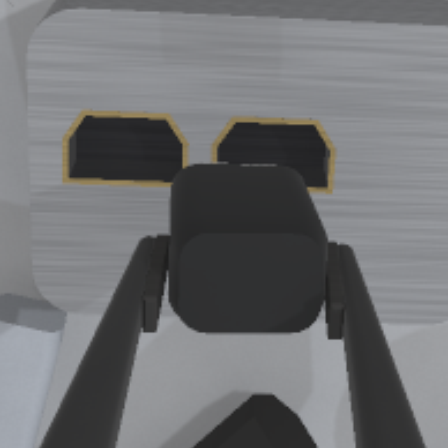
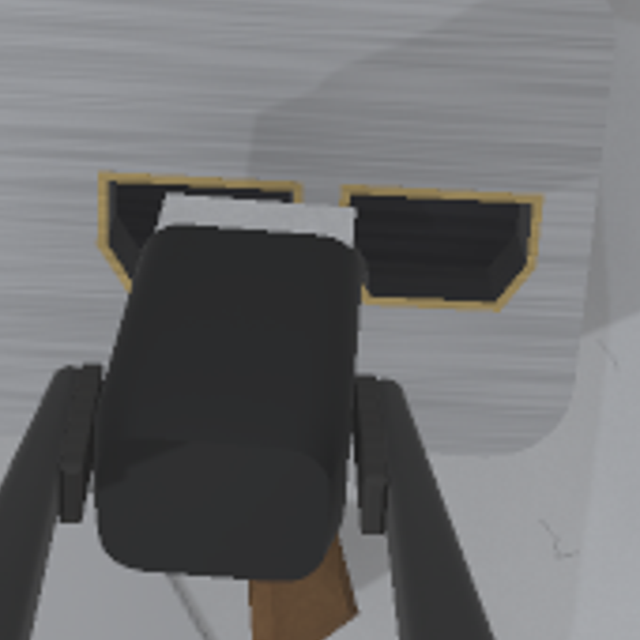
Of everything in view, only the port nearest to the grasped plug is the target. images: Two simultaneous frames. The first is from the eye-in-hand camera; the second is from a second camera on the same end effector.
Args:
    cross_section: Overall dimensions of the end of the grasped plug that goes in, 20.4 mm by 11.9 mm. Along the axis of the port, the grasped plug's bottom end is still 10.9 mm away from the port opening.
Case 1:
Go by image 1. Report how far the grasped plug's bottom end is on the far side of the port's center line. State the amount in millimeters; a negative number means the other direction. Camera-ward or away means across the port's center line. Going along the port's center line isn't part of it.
3.3
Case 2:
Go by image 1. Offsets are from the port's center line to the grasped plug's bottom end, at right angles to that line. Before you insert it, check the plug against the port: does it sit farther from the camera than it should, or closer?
Farther
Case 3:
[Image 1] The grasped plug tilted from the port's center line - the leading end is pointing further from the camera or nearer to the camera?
Further
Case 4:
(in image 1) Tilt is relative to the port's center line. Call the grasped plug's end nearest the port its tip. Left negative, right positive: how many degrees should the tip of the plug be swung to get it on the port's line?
4°
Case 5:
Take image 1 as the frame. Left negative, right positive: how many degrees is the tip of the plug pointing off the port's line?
-4°
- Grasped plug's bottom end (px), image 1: [234, 195]
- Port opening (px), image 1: [273, 155]
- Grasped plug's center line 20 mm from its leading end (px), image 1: [241, 229]
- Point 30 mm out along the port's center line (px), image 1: [276, 225]
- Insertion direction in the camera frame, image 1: [-0.05, -0.34, 0.94]
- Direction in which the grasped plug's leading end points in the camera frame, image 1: [-0.12, -0.20, 0.97]
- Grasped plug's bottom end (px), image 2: [258, 247]
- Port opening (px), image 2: [198, 237]
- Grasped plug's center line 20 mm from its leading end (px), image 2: [240, 349]
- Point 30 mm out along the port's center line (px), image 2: [183, 349]
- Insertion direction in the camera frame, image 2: [-0.02, -0.33, 0.94]
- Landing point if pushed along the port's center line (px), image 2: [260, 211]
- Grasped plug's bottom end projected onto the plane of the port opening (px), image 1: [235, 171]
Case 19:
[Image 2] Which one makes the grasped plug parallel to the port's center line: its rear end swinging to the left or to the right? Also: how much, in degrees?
3° right
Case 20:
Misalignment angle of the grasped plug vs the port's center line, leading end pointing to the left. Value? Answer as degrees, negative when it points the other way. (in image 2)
-3
